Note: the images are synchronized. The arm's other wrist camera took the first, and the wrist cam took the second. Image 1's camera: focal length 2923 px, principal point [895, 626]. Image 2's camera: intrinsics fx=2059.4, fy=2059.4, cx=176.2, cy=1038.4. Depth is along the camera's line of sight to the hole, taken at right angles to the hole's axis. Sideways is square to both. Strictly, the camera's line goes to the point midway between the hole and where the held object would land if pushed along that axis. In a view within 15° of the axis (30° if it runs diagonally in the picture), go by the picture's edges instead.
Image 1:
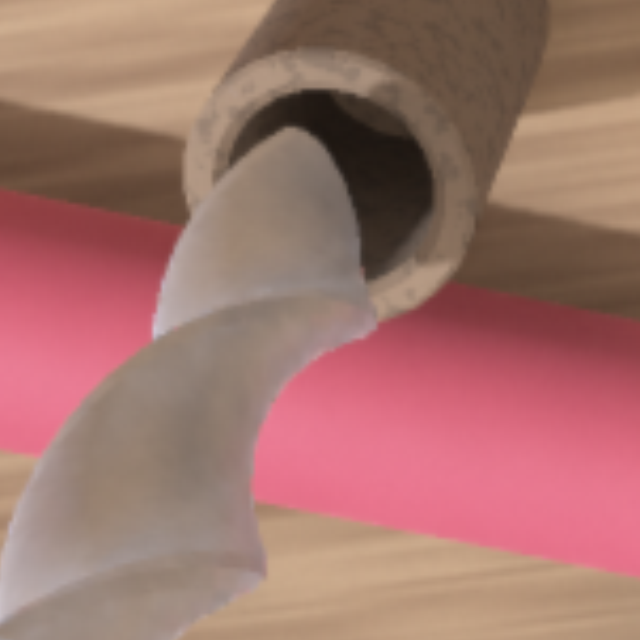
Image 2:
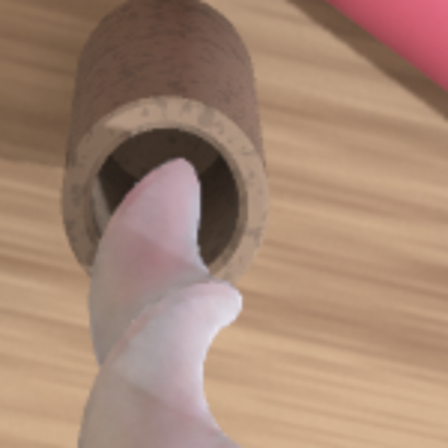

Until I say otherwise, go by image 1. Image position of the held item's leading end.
[311, 221]

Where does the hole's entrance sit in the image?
[329, 192]

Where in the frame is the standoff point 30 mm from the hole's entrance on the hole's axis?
[211, 413]

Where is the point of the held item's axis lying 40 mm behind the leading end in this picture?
[135, 553]

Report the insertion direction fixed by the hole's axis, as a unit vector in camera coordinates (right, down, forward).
[0.02, -0.49, 0.87]

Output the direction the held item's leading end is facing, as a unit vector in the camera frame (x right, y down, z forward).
[0.02, -0.49, 0.87]

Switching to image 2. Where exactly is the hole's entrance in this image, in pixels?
[165, 208]

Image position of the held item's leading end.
[165, 230]

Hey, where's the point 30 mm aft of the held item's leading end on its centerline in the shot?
[165, 375]

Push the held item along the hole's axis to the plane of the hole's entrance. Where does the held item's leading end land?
[165, 210]

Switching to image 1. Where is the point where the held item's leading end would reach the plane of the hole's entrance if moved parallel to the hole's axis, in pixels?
[328, 190]

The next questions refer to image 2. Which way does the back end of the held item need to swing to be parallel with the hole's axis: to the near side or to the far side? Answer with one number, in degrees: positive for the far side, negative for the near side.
0.0
